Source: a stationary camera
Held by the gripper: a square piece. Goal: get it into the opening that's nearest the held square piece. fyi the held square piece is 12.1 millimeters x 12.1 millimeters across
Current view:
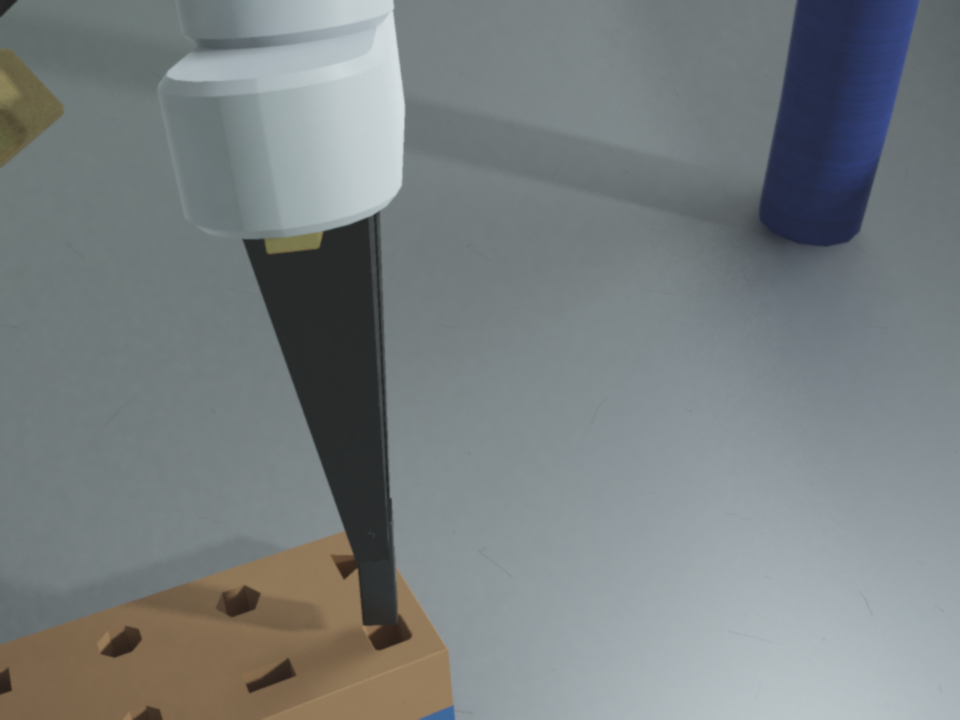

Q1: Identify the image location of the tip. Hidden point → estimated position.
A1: (380, 612)
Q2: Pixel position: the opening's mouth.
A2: (387, 631)
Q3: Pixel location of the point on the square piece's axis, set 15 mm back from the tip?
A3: (378, 583)
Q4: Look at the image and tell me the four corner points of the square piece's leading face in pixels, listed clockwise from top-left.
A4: (363, 599), (397, 597), (397, 625), (362, 626)
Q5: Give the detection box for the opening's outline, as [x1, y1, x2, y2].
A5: [362, 612, 413, 651]
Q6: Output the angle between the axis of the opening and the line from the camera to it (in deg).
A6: 46.0
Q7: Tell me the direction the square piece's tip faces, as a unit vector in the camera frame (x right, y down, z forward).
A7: [-0.01, 0.79, 0.61]
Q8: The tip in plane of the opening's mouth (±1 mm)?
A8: no
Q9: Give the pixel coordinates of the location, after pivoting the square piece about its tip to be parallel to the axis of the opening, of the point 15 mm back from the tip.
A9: (376, 579)
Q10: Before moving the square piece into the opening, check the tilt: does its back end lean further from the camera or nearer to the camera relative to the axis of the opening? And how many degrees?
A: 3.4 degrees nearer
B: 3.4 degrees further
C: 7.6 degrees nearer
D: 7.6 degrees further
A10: C
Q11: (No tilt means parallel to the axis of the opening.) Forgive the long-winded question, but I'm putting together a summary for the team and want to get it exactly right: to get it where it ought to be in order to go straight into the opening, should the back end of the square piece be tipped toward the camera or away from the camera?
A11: Away
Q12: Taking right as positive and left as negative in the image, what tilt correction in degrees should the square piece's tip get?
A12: 2.1°
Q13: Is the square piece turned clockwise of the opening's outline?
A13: Yes.
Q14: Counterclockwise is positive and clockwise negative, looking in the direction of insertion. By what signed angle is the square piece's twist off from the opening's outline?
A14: -21.9°
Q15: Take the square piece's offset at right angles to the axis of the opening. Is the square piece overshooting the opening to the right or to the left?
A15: left
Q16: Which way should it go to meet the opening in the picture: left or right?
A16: Right
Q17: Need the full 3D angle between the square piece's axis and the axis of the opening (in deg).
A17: 7.9
